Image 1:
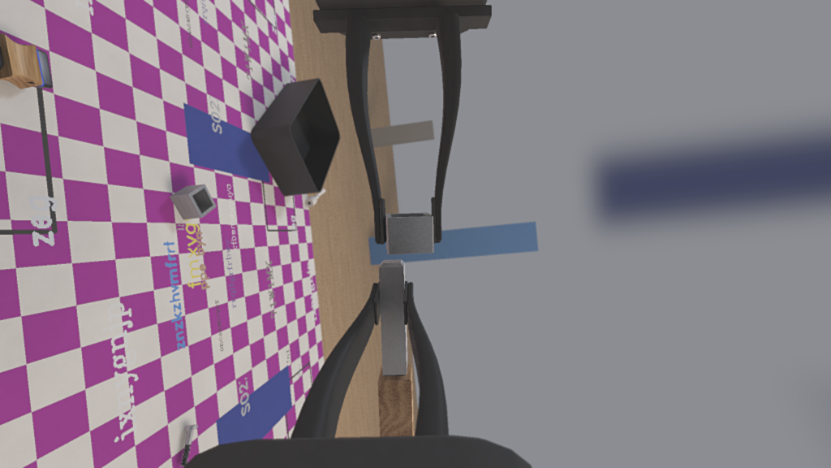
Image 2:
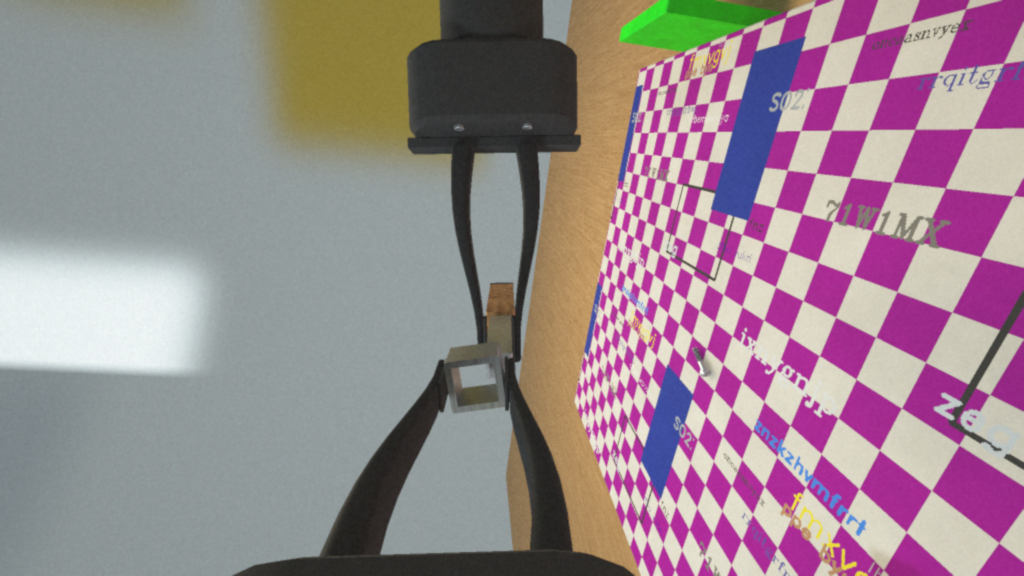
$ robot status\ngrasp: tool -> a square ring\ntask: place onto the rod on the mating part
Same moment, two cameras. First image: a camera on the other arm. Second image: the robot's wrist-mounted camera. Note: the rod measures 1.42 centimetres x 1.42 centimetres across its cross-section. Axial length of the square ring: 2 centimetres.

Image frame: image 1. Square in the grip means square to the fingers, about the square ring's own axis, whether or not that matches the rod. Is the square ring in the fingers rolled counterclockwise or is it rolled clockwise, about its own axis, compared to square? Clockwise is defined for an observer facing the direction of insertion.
counterclockwise
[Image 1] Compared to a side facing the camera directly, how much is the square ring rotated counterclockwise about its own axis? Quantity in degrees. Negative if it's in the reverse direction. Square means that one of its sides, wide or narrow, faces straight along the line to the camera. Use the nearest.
5
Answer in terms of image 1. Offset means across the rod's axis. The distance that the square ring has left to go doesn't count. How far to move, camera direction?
4 mm away from the camera.
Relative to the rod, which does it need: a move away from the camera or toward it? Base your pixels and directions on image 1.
away
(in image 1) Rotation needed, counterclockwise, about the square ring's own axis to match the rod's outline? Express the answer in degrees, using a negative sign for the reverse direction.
-7
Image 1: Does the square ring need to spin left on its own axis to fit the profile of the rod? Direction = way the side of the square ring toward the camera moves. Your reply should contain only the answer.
yes
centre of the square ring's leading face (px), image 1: (408, 249)
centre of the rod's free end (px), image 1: (392, 261)
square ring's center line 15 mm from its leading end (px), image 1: (408, 223)
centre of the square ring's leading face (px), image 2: (478, 368)
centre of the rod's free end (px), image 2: (499, 367)
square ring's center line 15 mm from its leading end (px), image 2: (475, 380)
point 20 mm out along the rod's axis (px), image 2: (498, 385)
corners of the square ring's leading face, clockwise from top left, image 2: (449, 347), (499, 341), (506, 387), (457, 394)
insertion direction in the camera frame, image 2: [-0.02, -0.25, 0.97]
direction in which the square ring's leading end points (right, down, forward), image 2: [-0.01, -0.21, 0.98]
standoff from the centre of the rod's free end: 8 mm
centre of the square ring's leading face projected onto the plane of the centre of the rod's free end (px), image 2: (479, 361)
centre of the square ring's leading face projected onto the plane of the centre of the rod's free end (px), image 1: (409, 262)
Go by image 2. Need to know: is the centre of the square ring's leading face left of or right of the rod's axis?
left
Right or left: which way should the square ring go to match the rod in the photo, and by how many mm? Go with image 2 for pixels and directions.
Right, 11 mm
